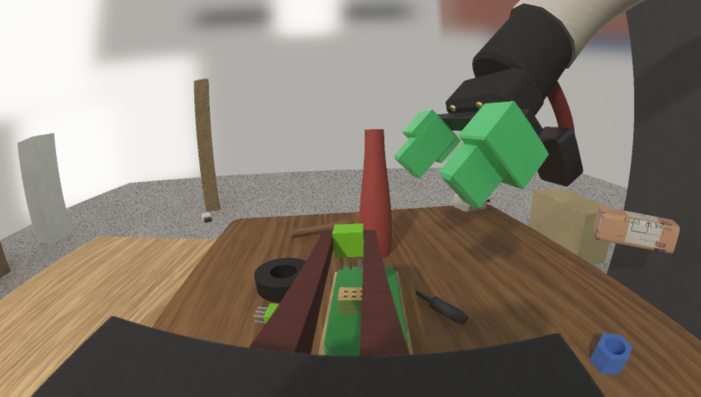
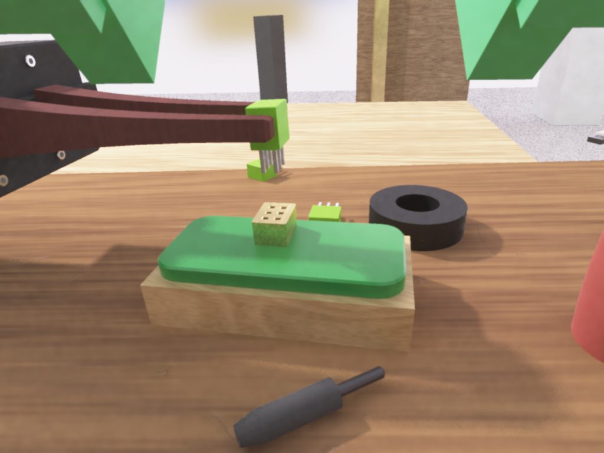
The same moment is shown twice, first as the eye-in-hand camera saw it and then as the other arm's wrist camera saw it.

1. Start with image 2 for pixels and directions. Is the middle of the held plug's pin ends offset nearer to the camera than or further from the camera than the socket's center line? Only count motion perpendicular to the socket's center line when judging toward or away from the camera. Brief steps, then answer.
Image 2: tip at [273, 168], socket at [274, 212]
Image 1: tip at [351, 266], socket at [354, 293]
Let g be the gap along the axis, d the offset away from image 2's camera, and s the offset to the right in image 2
s ≈ 1.0 mm
In image 2 it looks 17.3 mm out along the axis: 0.9 g + 0.43 d = 17.3
In image 1 it looks -1.4 mm across the axis (right is positive): -0.97 d - 0.23 s = -1.4
Solving: g = 18.6 mm, d = 1.2 mm
Answer: Further
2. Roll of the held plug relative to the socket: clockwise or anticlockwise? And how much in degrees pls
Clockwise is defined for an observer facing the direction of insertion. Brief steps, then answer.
Across its tip, its midline runs from [265, 168] to [281, 168]
Matched to the socket, that would run from [265, 168] to [281, 168]
So it's rolled about 0°
Answer: 0 degrees
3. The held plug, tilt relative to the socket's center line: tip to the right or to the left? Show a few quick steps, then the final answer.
Tip at [273, 168]
20 mm back along its center line: [268, 116]
If it were straight, that would be at [269, 116]
The difference has a component of 1.5 px to the left
At about 2.71 px/mm, that's 1.5 / 2.71 = 0.6 mm
Its top leans asin(0.6 / 20) = 2° that way, so its tip points to the right
Answer: Right
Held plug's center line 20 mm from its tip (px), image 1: [348, 235]
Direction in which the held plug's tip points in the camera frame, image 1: [0.06, 0.95, 0.30]
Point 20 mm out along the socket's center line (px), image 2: [270, 166]
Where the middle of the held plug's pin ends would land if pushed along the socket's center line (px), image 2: [276, 211]
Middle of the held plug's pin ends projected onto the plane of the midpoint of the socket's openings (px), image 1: [351, 292]
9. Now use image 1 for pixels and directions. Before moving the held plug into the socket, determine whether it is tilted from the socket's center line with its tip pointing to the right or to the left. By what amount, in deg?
Right, 2 degrees
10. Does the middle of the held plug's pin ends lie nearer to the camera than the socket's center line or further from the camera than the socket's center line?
Further
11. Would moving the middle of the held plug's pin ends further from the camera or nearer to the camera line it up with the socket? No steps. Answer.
Nearer
